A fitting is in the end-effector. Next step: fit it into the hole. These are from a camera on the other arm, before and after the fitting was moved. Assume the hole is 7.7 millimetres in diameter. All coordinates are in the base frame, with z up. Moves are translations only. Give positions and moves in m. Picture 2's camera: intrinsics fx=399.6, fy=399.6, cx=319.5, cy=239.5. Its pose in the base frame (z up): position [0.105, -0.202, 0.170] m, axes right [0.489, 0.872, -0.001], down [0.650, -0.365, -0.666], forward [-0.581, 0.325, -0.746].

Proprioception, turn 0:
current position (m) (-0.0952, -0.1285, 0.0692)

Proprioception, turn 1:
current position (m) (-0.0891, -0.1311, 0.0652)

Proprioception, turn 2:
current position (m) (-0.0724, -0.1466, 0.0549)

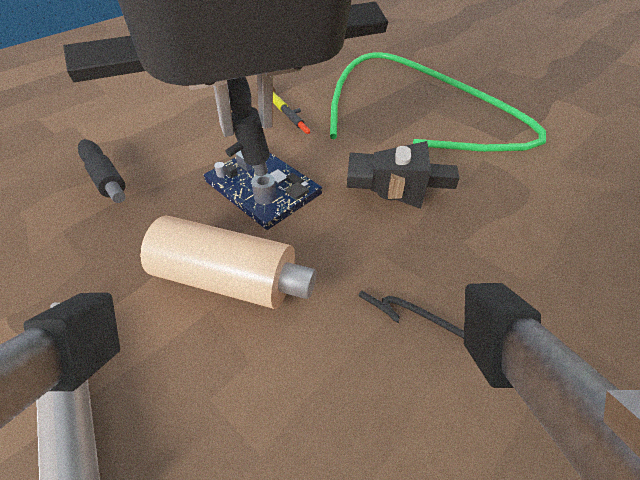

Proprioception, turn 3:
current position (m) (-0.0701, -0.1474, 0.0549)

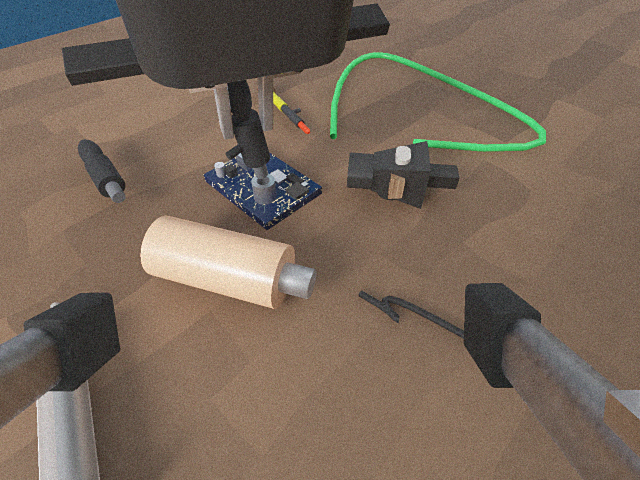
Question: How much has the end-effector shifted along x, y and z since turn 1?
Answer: (0.0190, -0.0163, -0.0103)

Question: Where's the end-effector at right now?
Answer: (-0.0701, -0.1474, 0.0549)

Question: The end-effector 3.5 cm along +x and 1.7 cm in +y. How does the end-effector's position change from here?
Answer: (0.0350, 0.0170, 0.0000)
